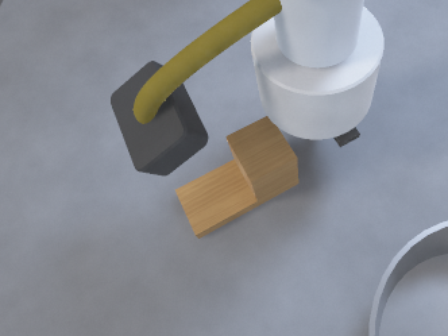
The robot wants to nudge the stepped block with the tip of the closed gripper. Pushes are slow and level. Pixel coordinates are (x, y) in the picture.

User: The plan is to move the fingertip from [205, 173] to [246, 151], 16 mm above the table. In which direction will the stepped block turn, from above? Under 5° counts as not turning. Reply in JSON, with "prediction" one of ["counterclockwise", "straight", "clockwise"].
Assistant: {"prediction": "clockwise"}
